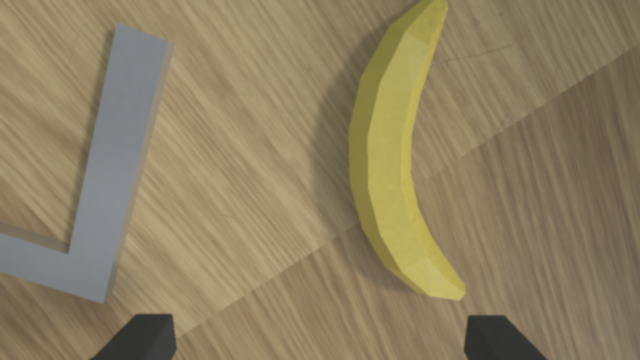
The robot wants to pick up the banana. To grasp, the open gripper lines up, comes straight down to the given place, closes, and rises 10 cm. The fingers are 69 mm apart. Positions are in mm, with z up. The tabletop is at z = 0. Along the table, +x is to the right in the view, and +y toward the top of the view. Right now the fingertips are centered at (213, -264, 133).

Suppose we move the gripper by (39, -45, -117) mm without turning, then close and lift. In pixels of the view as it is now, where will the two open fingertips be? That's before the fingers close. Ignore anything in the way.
(329, 262) and (449, 262)

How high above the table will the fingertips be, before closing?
16 mm

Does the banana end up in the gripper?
No
